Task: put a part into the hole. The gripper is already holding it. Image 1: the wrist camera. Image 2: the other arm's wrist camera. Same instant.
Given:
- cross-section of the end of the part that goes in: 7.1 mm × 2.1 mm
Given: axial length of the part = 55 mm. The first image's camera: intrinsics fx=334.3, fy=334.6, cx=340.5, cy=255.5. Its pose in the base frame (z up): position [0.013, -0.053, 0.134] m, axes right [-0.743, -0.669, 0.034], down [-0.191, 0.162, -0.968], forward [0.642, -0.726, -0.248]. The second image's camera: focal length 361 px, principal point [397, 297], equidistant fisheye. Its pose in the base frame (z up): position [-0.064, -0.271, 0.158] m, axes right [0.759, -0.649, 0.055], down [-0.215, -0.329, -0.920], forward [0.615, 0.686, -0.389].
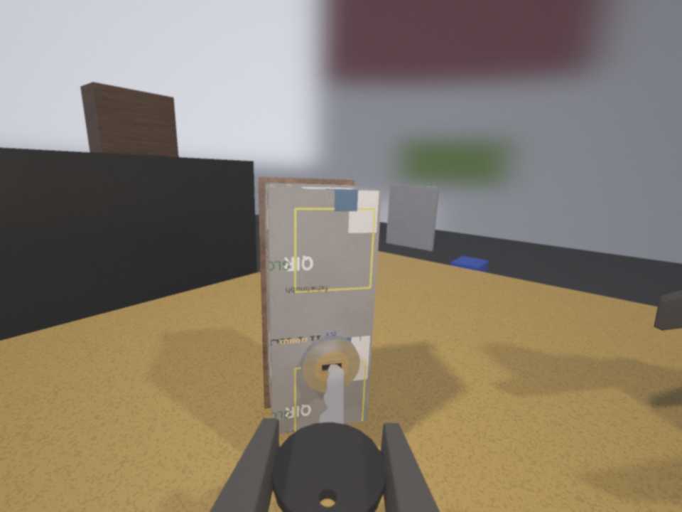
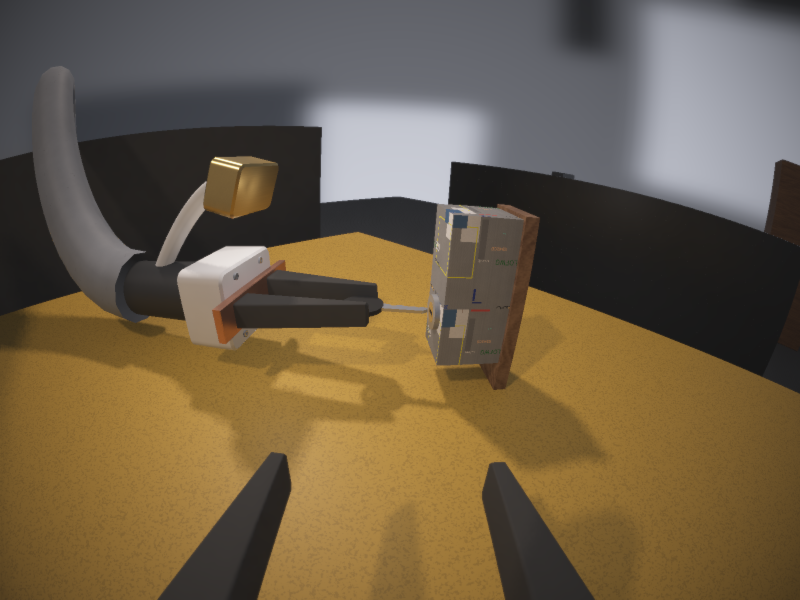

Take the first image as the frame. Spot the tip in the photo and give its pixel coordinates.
[333, 366]
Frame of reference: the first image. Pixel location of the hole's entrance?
[331, 366]
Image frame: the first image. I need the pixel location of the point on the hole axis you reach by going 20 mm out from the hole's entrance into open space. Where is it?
[345, 402]
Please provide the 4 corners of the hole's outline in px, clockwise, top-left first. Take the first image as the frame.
[321, 364], [341, 362], [341, 368], [321, 370]
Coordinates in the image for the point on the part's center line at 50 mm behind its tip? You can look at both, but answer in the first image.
[327, 504]
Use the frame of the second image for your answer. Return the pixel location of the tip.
[427, 310]
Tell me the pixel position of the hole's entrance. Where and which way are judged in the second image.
[430, 312]
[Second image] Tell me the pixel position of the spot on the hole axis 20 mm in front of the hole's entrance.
[399, 312]
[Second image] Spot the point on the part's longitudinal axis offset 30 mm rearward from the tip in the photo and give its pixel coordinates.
[379, 307]
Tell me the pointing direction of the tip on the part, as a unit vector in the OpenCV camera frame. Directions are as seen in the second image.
[0.99, 0.06, -0.12]
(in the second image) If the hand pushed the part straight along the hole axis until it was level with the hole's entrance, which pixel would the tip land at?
[431, 310]
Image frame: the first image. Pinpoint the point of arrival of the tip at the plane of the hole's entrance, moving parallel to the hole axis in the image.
[332, 363]
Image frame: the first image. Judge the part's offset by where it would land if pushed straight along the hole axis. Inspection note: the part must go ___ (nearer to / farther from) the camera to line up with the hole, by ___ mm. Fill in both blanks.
Farther from, 1 mm
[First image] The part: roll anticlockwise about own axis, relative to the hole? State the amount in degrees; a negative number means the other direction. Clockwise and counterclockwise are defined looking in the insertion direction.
0
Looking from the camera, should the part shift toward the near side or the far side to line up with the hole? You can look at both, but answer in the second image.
Far side
